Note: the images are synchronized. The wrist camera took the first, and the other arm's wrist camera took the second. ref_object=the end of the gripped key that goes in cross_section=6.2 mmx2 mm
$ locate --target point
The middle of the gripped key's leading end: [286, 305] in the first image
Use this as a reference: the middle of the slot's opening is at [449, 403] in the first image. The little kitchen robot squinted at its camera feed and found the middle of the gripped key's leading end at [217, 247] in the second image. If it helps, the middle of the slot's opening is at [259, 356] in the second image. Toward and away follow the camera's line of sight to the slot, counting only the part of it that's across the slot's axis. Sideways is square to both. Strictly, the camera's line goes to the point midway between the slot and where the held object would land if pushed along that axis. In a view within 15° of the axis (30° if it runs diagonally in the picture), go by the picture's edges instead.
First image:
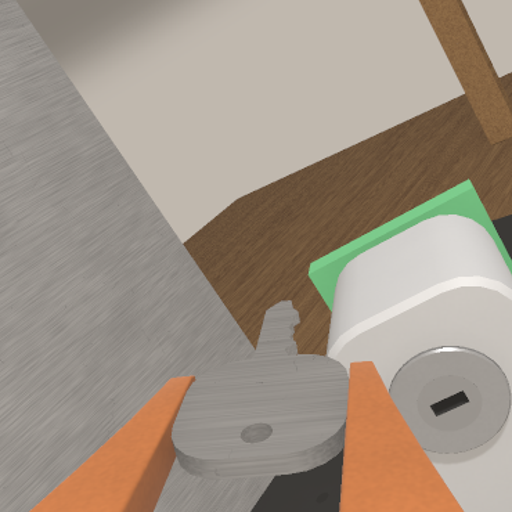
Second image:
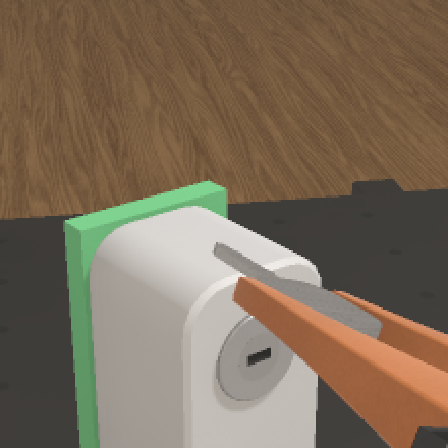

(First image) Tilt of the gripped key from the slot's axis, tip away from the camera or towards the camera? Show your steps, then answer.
If it were straight, the gripped key would be seen about 25° from end-on
It's seen about 27° from end-on
Its back end leans 27 - 25 = 2° away from the camera, so its tip points towards the camera
So: towards
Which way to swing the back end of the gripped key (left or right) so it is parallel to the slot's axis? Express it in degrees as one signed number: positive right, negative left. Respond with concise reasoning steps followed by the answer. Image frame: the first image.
Tip at [286, 305]
30 mm back along its center line: [266, 406]
If it were straight, that would be at [260, 396]
The difference has a component of 4.8 px right
At about 7.4 px/mm, that's 4.8 / 7.4 = 0.6 mm
Its back end leans asin(0.6 / 30) = 1° that way, so its tip points left
So: -1
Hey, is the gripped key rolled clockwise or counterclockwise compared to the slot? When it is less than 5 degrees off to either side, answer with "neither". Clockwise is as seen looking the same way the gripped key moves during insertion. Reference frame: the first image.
clockwise
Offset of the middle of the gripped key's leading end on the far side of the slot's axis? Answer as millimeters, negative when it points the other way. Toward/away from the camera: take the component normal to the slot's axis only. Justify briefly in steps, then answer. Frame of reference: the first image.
The first image: tip at [286, 305], slot at [449, 403]
The second image: tip at [217, 247], slot at [259, 356]
Let g be the gap along the axis, d the offset away from the first image's camera, and s the offset to the right in the first image
s ≈ -29.6 mm
In the first image it looks -21.0 mm out along the axis: 0.54 g + 0.83 d + 0.17 s = -21.0
In the second image it looks -19.5 mm out along the axis: 0.74 g + 0.14 d + 0.65 s = -19.5
Solving: g = 3.7 mm, d = -21.7 mm
So: -21.7
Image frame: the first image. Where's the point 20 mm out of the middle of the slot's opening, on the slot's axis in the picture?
[462, 469]
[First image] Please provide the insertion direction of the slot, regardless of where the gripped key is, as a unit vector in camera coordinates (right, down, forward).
[0.05, -0.37, 0.93]
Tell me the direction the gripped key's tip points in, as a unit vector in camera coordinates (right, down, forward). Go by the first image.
[0.03, -0.41, 0.91]
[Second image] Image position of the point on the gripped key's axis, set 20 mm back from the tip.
[278, 285]
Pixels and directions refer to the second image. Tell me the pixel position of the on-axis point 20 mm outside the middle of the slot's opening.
[316, 392]
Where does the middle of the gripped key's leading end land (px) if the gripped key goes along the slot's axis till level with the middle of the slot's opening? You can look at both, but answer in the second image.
[206, 241]
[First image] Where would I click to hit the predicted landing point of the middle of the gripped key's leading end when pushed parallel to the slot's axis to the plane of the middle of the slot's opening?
[289, 296]
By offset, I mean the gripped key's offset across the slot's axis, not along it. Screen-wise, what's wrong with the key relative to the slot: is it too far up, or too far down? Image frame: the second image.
It's too far up on the screen.
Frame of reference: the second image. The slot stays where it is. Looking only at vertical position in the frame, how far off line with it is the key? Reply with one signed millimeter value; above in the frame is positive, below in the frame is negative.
+16.2 mm
